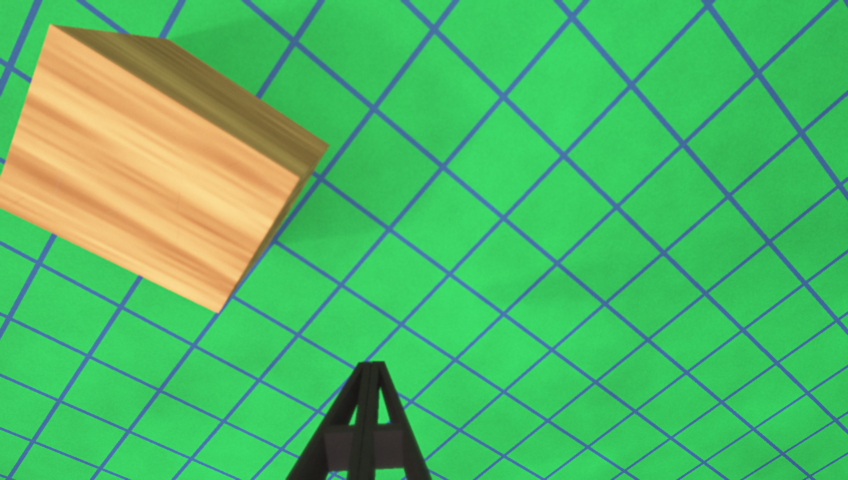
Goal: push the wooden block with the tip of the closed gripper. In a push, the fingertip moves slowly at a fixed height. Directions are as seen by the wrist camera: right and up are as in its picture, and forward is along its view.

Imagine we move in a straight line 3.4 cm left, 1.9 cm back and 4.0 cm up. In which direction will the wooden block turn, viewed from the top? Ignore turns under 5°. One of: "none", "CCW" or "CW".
none

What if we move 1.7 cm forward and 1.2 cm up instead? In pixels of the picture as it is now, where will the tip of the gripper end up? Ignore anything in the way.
[378, 320]

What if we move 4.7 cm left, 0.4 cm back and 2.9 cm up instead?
[208, 274]

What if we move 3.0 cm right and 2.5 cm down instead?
[471, 454]
